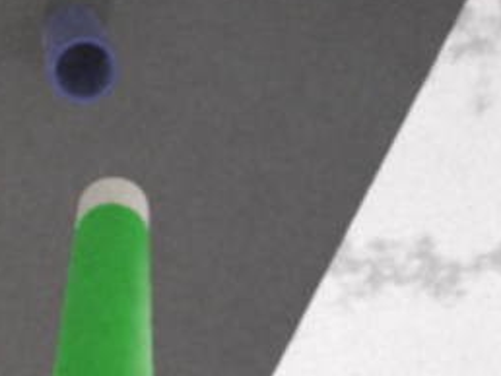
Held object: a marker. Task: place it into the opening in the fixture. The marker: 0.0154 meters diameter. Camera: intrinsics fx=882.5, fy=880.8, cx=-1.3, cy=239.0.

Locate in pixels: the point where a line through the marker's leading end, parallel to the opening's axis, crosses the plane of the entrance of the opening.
(81, 96)
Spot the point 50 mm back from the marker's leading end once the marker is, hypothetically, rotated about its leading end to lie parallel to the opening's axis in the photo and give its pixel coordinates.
(146, 324)
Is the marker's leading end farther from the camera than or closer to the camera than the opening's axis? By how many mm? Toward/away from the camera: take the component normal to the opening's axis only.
farther, 7.7 mm
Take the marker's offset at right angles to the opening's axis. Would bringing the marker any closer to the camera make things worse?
No
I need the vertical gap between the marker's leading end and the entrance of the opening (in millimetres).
86.4 mm
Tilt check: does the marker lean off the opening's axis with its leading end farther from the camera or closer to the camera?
farther
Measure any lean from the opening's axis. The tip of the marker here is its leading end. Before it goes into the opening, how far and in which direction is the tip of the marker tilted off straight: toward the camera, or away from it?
2.6° away from the camera
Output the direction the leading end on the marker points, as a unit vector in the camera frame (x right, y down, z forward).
[0.14, -0.43, 0.89]
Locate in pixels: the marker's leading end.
(113, 207)
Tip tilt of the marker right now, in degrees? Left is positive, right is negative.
-7.6°
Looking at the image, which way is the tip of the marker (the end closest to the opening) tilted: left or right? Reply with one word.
right
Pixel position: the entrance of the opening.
(84, 70)
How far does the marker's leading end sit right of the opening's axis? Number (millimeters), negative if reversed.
-3.1
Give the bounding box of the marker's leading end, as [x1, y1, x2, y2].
[83, 180, 143, 234]
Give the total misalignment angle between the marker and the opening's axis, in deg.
8.0°
